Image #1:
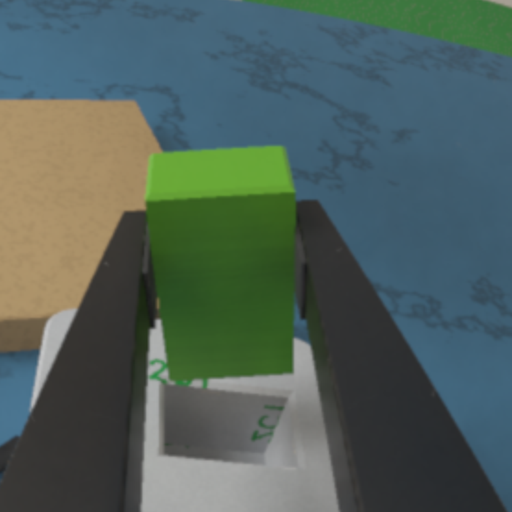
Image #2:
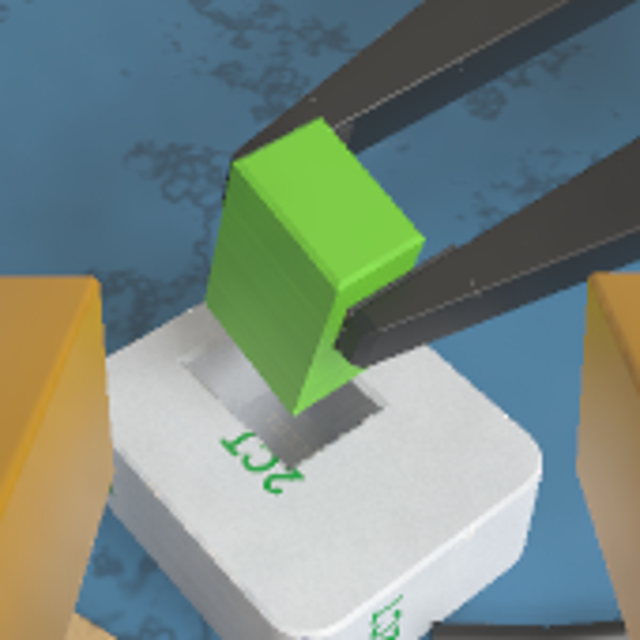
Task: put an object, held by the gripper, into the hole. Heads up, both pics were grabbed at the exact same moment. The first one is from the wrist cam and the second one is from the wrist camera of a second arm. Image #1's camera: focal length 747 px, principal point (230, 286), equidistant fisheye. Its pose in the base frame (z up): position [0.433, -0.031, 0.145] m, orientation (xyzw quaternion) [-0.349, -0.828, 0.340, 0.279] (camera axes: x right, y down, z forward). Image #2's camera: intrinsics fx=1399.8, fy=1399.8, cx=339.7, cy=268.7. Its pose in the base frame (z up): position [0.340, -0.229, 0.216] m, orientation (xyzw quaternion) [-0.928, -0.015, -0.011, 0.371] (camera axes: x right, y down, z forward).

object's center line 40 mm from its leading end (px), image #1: (219, 180)
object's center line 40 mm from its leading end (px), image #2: (326, 207)
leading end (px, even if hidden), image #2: (285, 338)

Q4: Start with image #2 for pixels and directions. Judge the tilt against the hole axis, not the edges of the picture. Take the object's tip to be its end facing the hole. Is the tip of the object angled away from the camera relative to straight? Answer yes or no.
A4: yes

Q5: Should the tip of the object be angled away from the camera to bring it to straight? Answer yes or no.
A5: no
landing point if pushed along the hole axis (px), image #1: (211, 409)

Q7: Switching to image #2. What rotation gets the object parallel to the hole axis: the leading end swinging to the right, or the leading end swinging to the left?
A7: right

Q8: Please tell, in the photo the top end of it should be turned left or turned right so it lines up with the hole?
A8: left
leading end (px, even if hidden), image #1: (229, 353)
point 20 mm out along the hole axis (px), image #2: (283, 305)
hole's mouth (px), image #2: (282, 381)
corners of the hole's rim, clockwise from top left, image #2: (186, 360), (277, 306), (381, 404), (289, 465)

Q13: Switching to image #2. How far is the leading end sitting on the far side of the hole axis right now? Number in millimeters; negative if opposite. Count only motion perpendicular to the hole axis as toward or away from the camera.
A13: -5.0
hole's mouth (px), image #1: (230, 421)
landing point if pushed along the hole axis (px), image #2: (285, 404)

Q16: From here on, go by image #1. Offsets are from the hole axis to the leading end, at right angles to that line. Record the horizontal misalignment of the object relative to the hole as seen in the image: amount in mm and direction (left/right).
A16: 4.7 mm left

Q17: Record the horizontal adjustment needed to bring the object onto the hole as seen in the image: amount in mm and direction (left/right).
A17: 4.7 mm right
